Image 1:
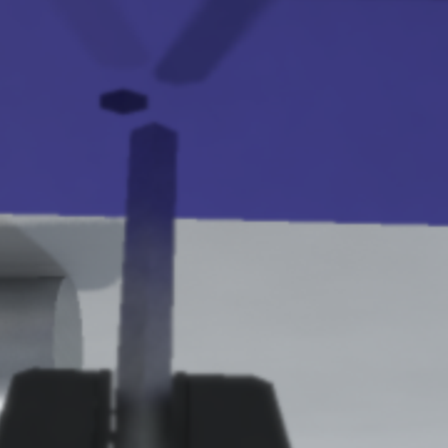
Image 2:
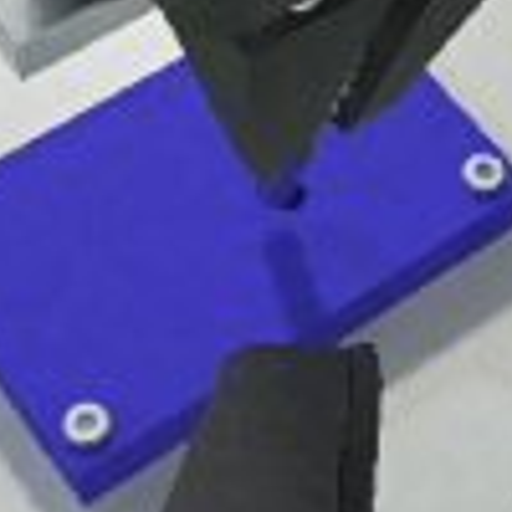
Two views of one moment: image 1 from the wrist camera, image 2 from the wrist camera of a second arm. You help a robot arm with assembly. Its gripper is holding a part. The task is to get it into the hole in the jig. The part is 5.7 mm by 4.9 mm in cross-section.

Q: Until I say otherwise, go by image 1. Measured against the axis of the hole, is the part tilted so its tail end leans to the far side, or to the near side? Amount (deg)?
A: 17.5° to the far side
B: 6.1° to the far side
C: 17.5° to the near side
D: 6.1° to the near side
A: C
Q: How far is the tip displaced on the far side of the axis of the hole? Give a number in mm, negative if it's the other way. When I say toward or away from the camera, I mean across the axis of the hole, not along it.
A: -0.8
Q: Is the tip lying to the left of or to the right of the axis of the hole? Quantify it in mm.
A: Right, 3.3 mm
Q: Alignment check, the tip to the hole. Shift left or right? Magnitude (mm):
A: Left, 3.3 mm
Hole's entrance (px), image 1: (123, 102)
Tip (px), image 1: (153, 138)
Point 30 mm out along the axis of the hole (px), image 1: (113, 371)
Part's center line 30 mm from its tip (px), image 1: (143, 378)
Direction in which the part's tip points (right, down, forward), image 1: [0.07, -0.79, 0.61]
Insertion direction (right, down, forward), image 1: [0.05, -0.94, 0.35]
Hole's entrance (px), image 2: (289, 195)
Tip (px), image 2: (273, 193)
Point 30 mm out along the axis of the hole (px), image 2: (283, 80)
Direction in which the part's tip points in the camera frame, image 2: [-0.25, 0.30, 0.92]
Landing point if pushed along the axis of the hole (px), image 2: (274, 209)
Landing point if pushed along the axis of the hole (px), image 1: (154, 99)
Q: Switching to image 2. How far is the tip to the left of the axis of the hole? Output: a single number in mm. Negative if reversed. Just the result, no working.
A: 2.4
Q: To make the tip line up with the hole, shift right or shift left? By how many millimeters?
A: Right, 2.4 mm
